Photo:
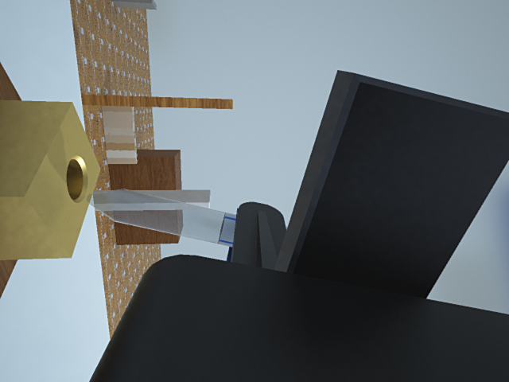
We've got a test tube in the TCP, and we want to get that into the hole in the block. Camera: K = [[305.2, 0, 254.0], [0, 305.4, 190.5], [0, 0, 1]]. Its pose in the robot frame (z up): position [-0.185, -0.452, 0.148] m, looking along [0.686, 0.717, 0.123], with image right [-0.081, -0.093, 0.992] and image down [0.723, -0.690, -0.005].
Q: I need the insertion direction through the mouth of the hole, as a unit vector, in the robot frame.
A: [0.00, 0.00, -1.00]
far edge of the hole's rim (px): (86,179)
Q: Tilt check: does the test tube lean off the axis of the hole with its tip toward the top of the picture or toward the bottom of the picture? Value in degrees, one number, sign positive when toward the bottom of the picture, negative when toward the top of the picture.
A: -14
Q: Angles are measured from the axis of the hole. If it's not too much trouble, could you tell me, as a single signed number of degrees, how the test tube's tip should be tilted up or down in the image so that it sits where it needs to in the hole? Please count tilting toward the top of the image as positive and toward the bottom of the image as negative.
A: -14°
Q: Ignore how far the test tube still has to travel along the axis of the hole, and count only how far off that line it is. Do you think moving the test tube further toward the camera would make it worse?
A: Yes
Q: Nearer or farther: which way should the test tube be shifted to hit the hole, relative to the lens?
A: Farther
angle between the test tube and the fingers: 91°
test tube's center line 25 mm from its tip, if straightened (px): (156,197)
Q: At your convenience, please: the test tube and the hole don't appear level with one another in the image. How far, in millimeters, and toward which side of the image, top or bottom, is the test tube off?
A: Toward the bottom, 7.3 mm
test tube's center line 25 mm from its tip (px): (154,212)
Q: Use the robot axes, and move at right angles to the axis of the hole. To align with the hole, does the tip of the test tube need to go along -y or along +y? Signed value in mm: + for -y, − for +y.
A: -8.9
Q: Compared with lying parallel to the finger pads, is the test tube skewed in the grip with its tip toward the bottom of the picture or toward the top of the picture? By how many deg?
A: up, 2°
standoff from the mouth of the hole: 6.0 mm
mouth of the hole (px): (77,179)
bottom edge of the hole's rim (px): (78,199)
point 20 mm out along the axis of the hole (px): (130,179)
